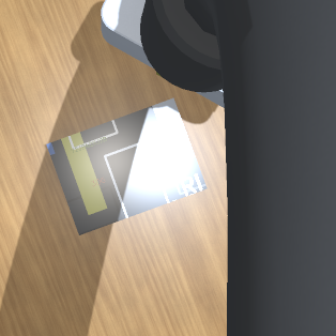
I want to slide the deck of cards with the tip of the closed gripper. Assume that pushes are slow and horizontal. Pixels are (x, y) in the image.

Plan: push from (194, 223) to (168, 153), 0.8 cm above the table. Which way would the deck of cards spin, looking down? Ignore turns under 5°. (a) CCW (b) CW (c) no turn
a
